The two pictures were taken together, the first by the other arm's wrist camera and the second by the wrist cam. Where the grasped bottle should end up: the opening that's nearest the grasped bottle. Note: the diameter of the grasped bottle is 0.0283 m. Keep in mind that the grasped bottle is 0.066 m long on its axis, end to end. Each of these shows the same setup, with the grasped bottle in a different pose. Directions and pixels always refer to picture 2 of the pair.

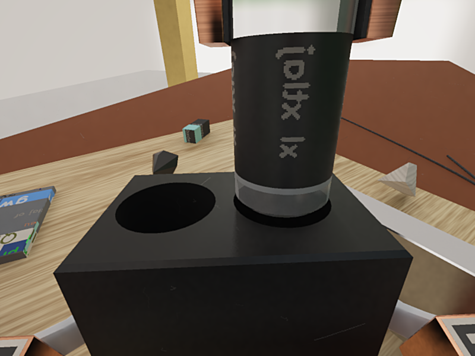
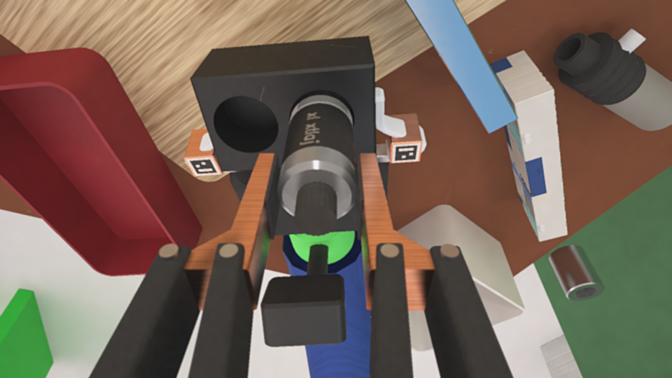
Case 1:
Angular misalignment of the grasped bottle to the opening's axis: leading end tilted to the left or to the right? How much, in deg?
0.0°
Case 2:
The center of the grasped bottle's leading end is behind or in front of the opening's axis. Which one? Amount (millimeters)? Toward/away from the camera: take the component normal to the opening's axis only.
0.0 mm
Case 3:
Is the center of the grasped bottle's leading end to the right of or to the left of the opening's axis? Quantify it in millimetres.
left, 0.2 mm
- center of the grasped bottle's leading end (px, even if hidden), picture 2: x=321, y=121
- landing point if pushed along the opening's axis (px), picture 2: x=321, y=120

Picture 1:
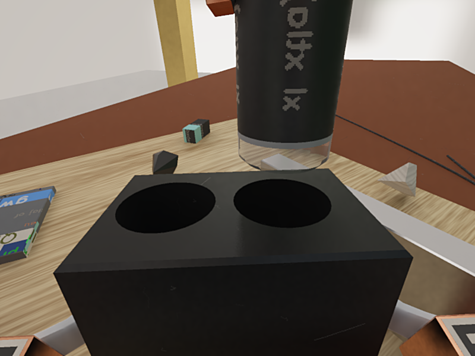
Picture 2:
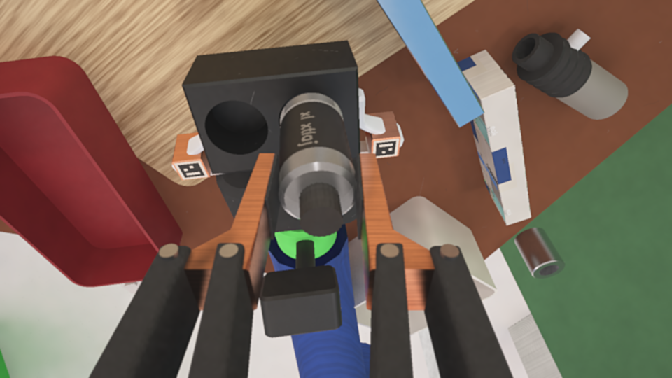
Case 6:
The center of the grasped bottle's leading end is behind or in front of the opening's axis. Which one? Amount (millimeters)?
in front, 7.0 mm
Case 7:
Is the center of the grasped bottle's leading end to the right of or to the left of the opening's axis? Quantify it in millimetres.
right, 1.0 mm
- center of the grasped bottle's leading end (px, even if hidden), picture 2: x=311, y=119
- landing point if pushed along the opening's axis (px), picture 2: x=310, y=108
